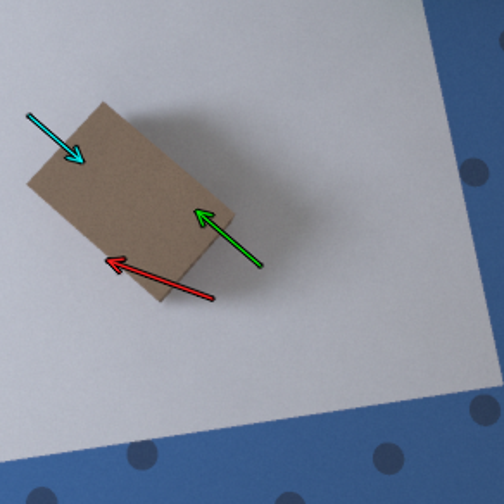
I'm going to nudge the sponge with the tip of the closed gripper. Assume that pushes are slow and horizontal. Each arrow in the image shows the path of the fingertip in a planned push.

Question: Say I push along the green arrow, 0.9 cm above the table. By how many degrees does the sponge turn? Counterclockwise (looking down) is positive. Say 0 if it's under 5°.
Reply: 15
